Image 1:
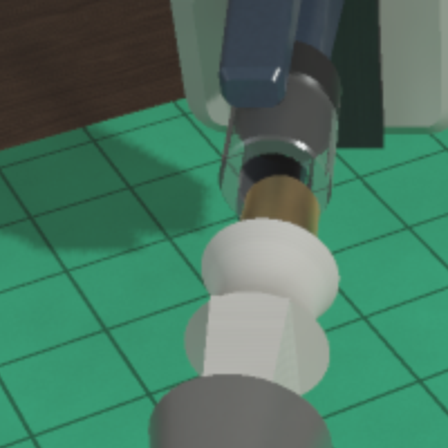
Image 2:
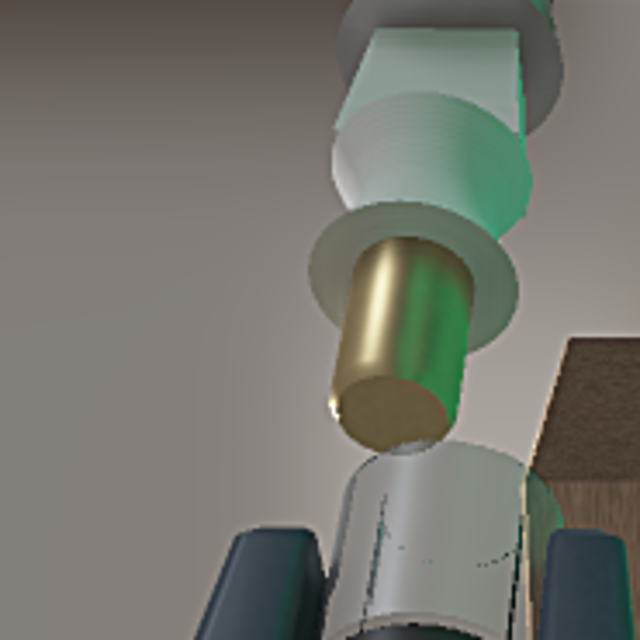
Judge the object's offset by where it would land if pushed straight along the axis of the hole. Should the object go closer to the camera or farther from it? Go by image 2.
Closer
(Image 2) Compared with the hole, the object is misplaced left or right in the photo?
Left
